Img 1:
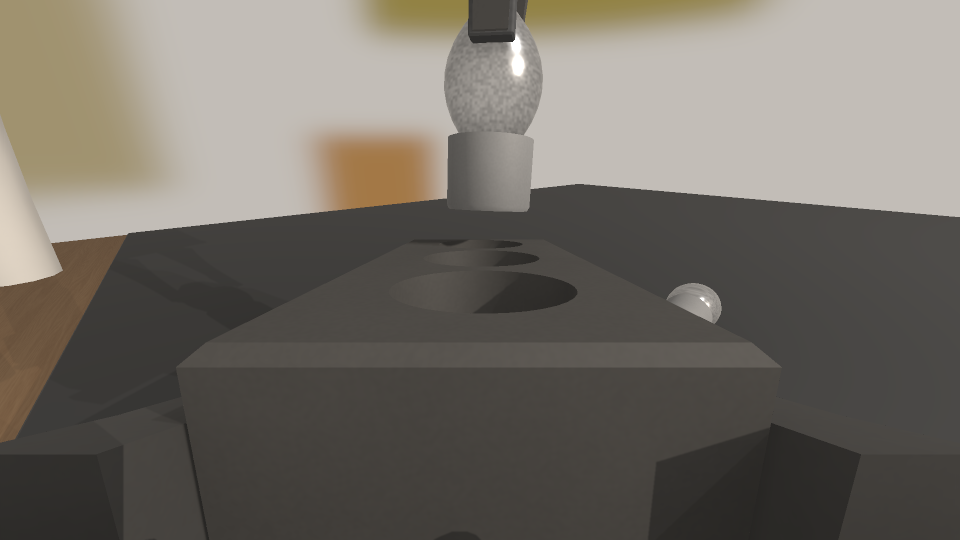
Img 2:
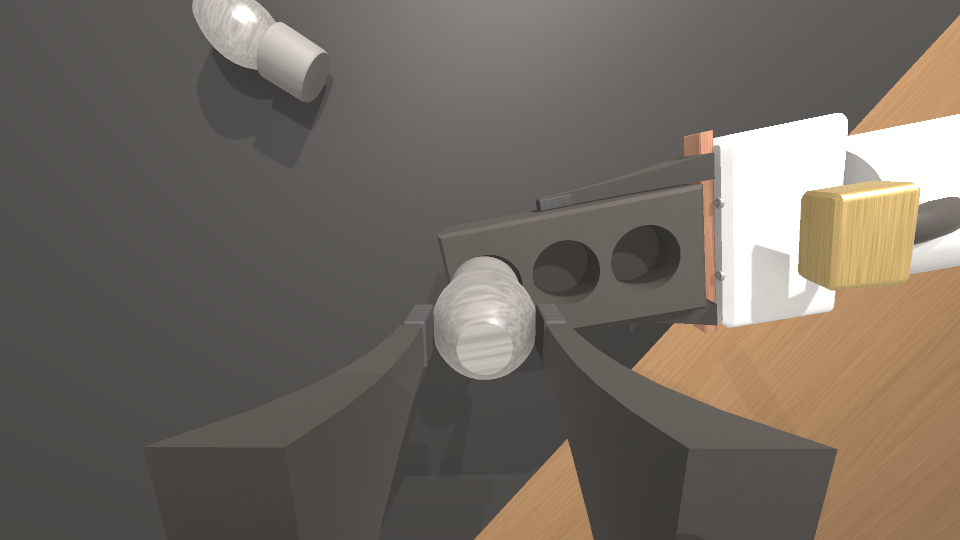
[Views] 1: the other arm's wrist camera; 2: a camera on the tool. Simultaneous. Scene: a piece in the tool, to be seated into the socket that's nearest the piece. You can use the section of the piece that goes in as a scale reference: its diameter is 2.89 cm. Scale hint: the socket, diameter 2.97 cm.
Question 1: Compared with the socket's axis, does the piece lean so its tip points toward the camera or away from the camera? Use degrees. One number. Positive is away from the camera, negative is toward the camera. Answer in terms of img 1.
1.3
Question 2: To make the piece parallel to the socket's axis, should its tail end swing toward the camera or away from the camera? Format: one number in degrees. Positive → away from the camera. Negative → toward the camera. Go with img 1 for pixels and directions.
1.3
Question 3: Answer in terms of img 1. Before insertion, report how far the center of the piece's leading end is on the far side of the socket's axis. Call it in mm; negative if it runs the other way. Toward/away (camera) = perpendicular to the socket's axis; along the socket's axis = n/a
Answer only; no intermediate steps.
1.8
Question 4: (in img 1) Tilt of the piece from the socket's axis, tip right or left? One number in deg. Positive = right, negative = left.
-2.2
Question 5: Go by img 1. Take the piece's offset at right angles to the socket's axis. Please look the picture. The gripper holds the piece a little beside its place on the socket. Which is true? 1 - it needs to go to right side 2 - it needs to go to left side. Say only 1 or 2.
2
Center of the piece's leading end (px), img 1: [487, 209]
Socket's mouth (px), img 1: [480, 243]
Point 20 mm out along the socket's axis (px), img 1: [480, 185]
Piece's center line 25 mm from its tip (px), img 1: [491, 134]
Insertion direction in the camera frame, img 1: [0.00, 0.98, 0.21]
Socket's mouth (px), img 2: [489, 287]
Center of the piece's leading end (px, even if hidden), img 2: [484, 290]
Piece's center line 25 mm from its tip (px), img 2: [484, 308]
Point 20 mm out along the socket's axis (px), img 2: [489, 301]
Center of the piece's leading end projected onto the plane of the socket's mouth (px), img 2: [484, 282]
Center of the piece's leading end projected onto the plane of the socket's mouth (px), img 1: [487, 243]
